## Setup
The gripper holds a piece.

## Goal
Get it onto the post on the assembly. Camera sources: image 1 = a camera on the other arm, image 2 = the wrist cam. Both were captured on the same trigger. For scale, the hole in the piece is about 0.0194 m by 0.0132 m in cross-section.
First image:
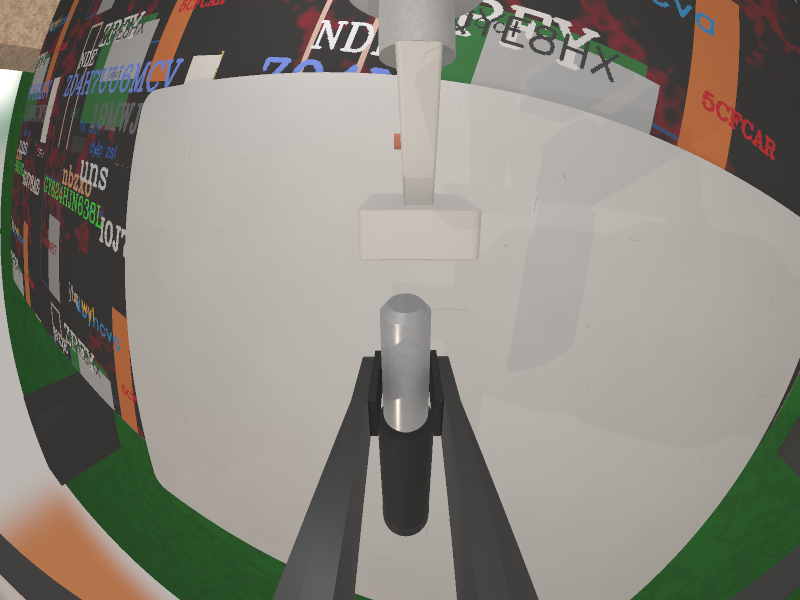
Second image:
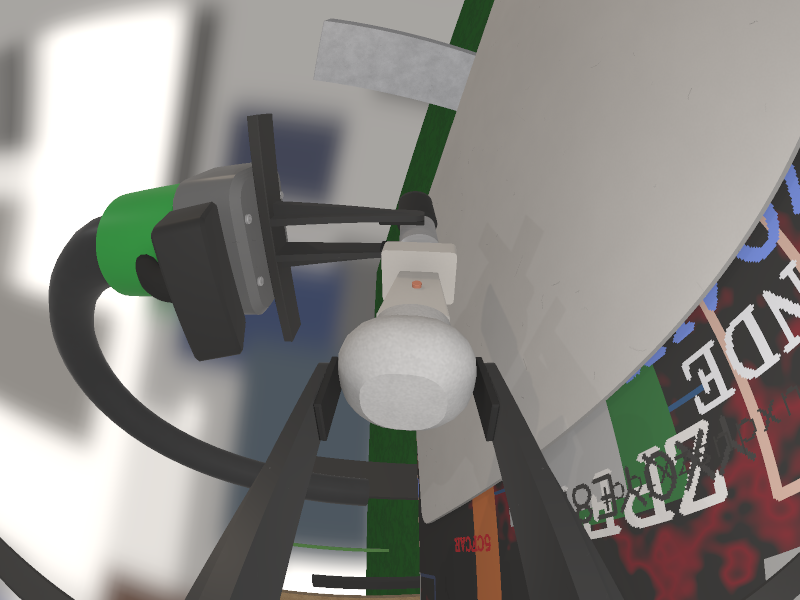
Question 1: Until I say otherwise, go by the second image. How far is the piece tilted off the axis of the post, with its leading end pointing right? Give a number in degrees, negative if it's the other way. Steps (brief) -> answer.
Leading end at (419, 267)
50 mm back along its center line: (411, 339)
If it were straight, that would be at (425, 339)
The difference has a component of 13.8 px left
At about 3.27 px/mm, that's 13.8 / 3.27 = 4.2 mm
Its tail end leans asin(4.2 / 50) = 5° that way, so its leading end points right
Final answer: 5
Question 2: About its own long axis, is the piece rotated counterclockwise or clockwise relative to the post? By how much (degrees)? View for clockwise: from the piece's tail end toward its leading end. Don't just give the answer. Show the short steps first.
Across its leading end, its midline runs from (385, 266) to (454, 269)
Matched to the post, that would run from (385, 266) to (454, 269)
So it's rolled about 0°
Final answer: 0 degrees
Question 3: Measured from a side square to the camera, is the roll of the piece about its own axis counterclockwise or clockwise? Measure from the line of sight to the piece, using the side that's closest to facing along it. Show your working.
Across its leading end, its midline runs from (385, 266) to (454, 269)
Square to the camera, that would run from (385, 263) to (454, 271)
So it's rolled about 5° counterclockwise
Final answer: counterclockwise
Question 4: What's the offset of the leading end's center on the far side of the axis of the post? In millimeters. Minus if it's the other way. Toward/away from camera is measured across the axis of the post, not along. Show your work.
The second image: leading end at (419, 267), post at (419, 248)
The first image: leading end at (417, 241), post at (405, 302)
Let g be the gap along the axis, d the offset away from the second image's camera, and s the offset to the right in the second image
s ≈ -0.6 mm
In the second image it looks 8.3 mm out along the axis: 0.39 g + 0.92 d = 8.3
In the first image it looks 14.0 mm out along the axis: 0.95 g + 0.03 d + 0.32 s = 14.0
Solving: g = 14.9 mm, d = 2.7 mm
Final answer: 2.7
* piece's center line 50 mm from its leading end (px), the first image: (416, 28)
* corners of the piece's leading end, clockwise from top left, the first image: (372, 229), (458, 229), (480, 261), (358, 260)
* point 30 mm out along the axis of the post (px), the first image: (404, 176)
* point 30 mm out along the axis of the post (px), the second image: (422, 278)
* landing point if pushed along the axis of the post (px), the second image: (418, 253)
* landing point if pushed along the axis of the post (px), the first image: (417, 302)
